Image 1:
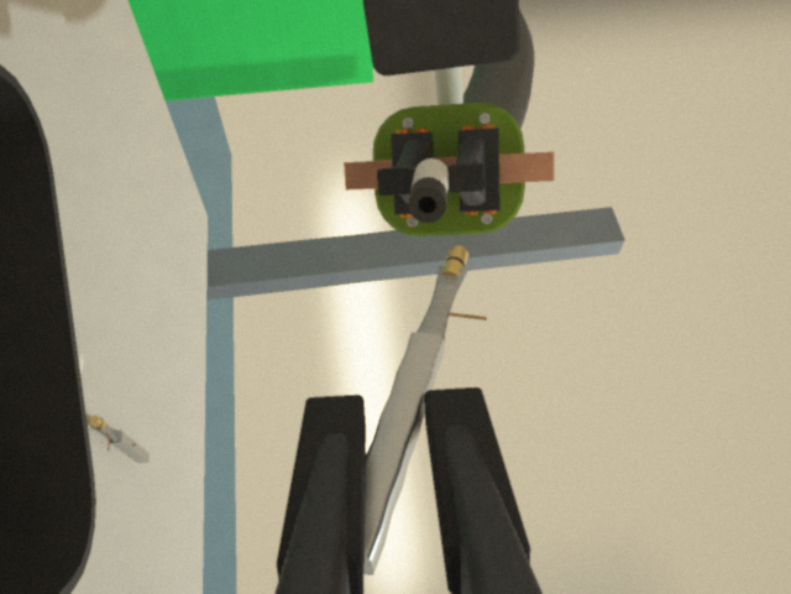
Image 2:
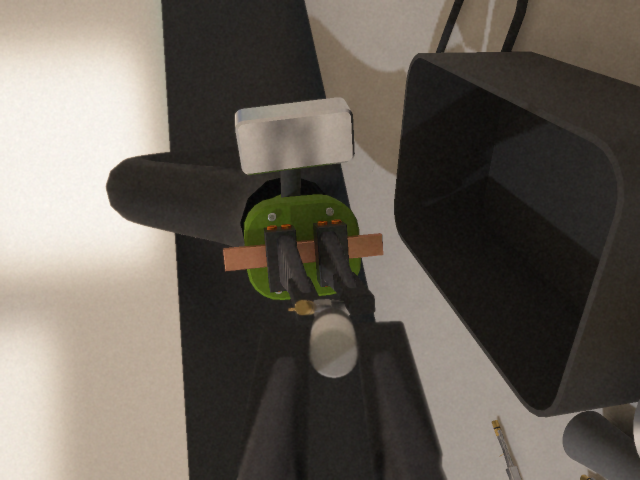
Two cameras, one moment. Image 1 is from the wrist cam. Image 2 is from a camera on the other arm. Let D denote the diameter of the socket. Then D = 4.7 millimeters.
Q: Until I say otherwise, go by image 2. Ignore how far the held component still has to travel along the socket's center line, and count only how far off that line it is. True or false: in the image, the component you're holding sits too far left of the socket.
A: True
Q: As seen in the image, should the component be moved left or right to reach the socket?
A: Right
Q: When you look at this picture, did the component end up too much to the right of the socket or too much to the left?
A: left
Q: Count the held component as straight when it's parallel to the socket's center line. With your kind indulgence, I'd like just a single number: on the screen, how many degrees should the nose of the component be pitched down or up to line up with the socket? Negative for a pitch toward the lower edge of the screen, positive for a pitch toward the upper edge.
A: -10°
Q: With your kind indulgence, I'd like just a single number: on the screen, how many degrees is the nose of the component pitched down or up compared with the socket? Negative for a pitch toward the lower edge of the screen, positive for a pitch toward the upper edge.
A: +10°
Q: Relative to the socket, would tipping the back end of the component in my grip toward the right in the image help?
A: No
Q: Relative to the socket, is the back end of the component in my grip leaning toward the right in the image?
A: Yes
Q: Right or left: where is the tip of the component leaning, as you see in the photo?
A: left
